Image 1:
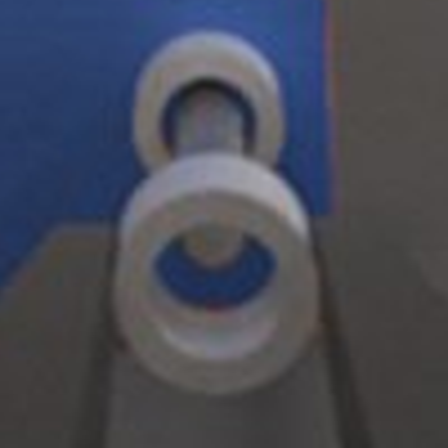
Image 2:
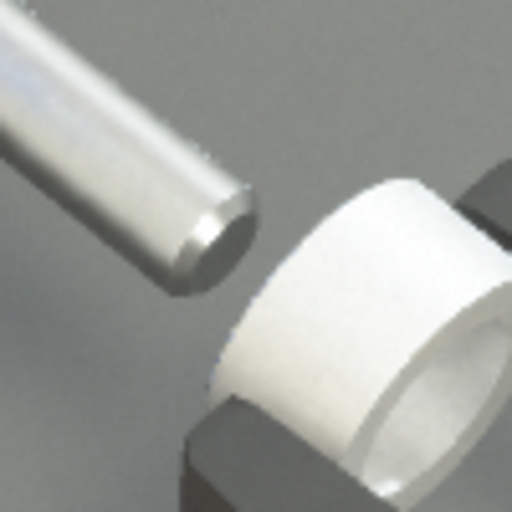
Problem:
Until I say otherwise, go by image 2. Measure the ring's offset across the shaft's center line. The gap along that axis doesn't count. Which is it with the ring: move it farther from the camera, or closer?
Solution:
Move it farther from the camera, 1.2 mm.

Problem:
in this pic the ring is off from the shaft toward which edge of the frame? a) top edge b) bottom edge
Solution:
a

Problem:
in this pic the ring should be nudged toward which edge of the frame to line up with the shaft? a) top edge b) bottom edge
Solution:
b
